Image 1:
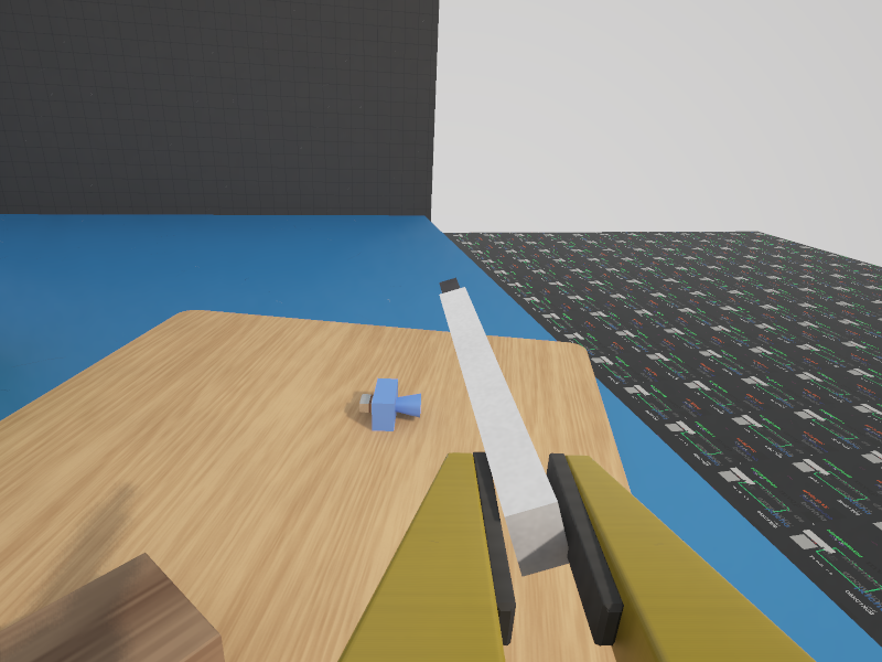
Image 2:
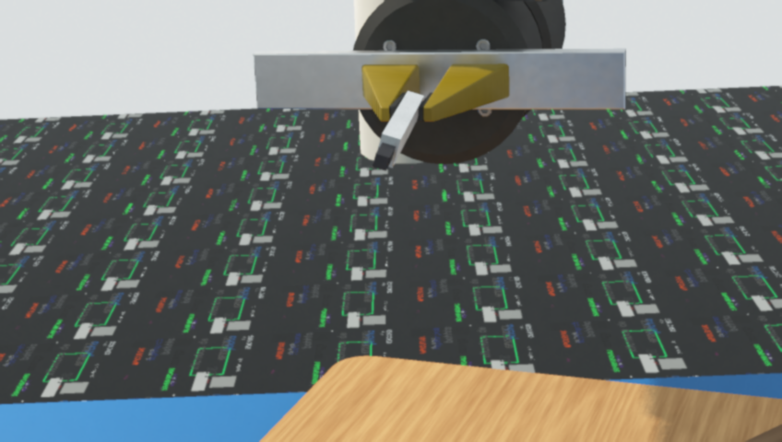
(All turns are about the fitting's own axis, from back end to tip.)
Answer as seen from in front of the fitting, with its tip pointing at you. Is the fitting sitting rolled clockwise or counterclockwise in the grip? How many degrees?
Clockwise, 18°

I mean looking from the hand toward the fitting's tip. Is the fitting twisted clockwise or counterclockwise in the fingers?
Counterclockwise

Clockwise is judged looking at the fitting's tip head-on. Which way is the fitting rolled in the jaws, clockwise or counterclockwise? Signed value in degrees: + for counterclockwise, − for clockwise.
-18
